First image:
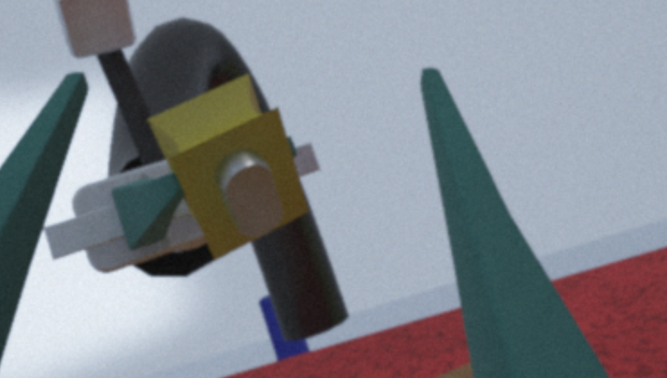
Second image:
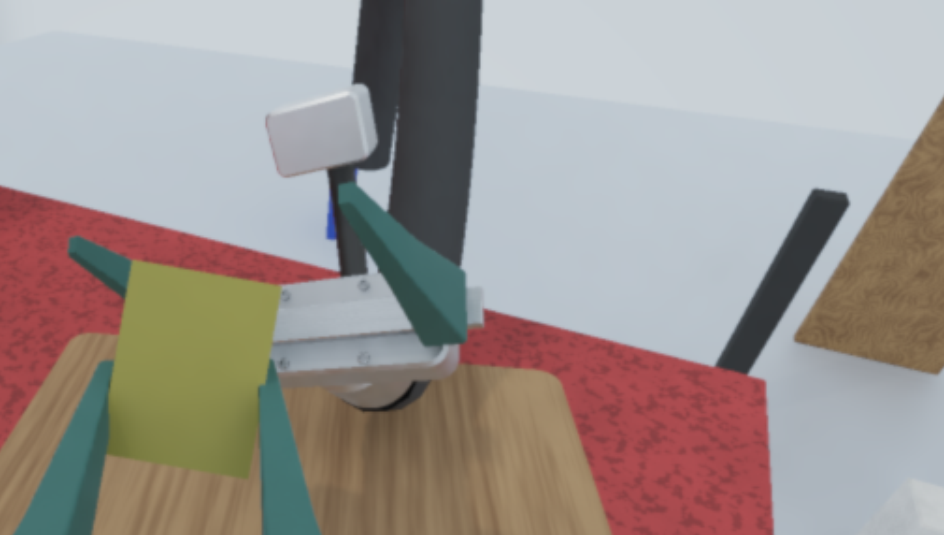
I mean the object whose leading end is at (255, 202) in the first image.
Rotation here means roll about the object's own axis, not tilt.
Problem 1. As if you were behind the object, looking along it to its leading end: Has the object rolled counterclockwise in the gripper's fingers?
no
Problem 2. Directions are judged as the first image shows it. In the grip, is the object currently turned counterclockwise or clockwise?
counterclockwise
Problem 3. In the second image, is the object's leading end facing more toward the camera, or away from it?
away
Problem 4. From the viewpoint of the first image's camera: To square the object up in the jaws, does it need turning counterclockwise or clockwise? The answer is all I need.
clockwise
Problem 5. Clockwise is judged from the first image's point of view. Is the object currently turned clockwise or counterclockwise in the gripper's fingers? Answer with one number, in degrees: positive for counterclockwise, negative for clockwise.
11
